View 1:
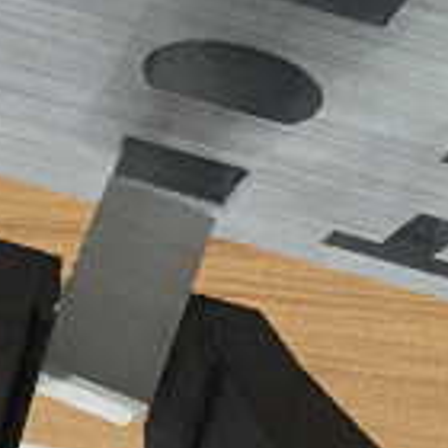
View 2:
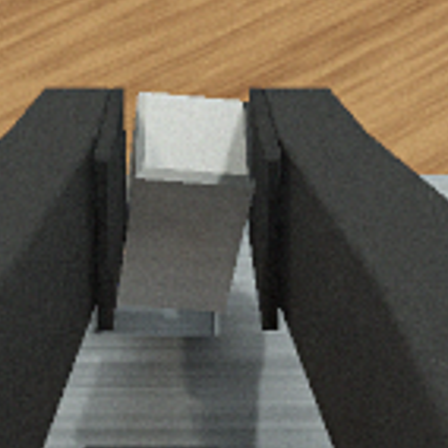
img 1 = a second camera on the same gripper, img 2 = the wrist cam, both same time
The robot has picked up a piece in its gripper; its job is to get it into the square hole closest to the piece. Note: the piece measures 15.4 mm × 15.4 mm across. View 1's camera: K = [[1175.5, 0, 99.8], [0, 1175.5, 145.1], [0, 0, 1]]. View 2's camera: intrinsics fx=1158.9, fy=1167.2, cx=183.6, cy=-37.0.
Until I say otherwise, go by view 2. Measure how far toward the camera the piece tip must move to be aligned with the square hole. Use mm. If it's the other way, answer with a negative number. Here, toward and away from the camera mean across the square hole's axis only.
-2.9
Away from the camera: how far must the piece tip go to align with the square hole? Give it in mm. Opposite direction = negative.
2.9
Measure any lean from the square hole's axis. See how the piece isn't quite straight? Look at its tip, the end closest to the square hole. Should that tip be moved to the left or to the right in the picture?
Right
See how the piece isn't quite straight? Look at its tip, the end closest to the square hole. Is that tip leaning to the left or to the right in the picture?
Left
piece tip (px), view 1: (155, 208)
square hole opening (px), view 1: (177, 176)
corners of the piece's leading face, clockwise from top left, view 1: (118, 175), (209, 212), (189, 239), (105, 205)
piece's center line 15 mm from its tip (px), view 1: (118, 306)
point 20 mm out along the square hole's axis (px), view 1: (147, 307)
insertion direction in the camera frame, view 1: [0.23, -0.90, 0.37]
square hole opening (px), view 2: (155, 281)
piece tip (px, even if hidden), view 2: (170, 268)
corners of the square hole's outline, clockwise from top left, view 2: (101, 234), (212, 234), (214, 331), (94, 331)
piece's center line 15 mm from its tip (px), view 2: (182, 200)
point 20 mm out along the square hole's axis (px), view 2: (153, 193)
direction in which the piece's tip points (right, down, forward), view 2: [-0.12, 0.78, 0.61]
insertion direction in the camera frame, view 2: [0.00, 0.79, 0.62]
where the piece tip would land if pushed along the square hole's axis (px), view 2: (170, 296)
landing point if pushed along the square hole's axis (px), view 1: (165, 165)
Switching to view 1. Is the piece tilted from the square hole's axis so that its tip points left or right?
right
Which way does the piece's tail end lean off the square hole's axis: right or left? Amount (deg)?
left, 7°
